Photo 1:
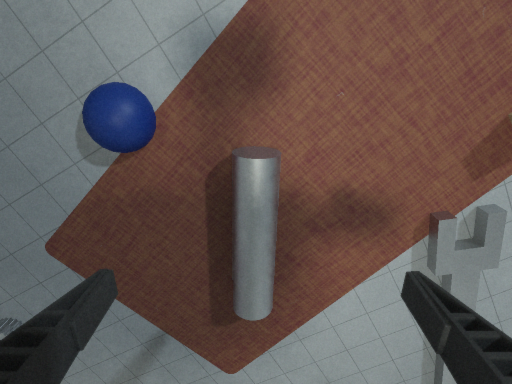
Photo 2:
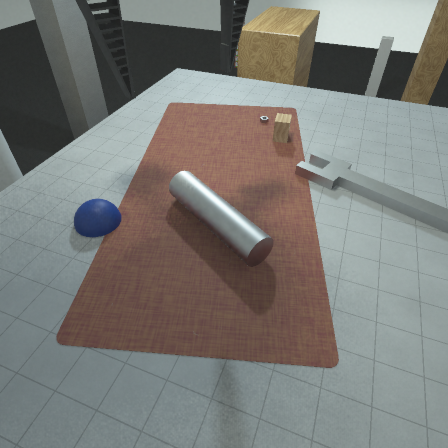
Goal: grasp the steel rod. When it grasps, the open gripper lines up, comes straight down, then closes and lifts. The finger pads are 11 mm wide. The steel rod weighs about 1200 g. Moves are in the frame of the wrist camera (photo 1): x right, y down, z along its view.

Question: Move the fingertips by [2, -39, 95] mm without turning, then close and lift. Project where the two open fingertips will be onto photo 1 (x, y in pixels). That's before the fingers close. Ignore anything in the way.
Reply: [182, 184] and [338, 185]

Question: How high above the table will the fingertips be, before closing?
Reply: 46 mm

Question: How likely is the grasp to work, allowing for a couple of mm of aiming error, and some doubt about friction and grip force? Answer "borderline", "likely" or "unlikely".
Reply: unlikely
